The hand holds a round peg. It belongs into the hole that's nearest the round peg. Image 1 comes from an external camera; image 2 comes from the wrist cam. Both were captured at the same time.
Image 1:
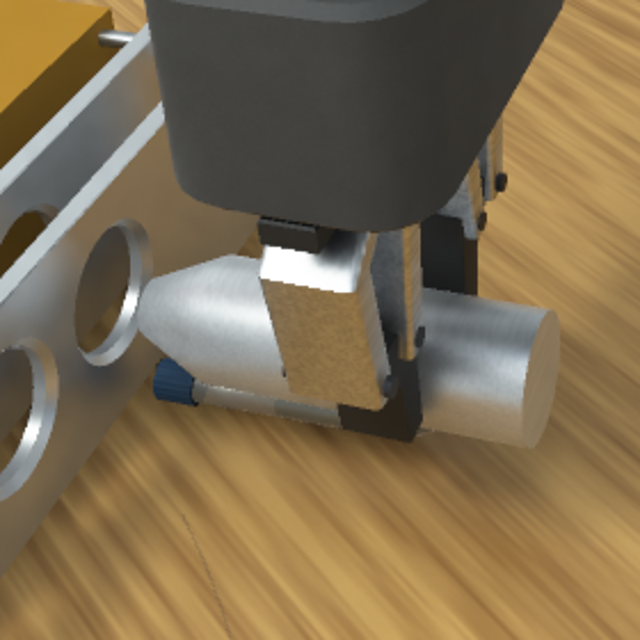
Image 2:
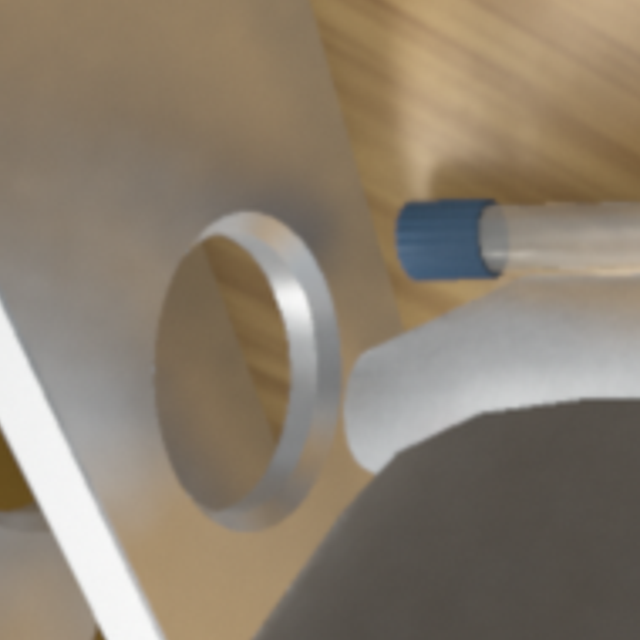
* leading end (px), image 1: [151, 306]
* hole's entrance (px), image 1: [115, 291]
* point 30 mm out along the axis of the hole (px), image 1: [227, 313]
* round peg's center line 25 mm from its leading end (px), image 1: [248, 324]
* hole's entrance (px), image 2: [259, 372]
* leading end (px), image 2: [375, 410]
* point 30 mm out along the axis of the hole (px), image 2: [531, 372]
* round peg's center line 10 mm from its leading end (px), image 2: [465, 409]
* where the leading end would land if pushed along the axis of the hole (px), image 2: [263, 410]
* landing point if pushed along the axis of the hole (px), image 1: [105, 297]

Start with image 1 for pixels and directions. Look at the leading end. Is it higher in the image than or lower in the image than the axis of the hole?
lower

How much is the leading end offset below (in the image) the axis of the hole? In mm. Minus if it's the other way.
1.8

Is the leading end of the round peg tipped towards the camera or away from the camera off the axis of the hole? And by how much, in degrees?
0.4° towards

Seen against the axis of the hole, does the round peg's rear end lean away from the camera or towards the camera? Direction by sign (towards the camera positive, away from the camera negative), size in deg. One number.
-0.4

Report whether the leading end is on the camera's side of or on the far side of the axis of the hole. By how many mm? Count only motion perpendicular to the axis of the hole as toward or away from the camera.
3.9 mm to the camera's side
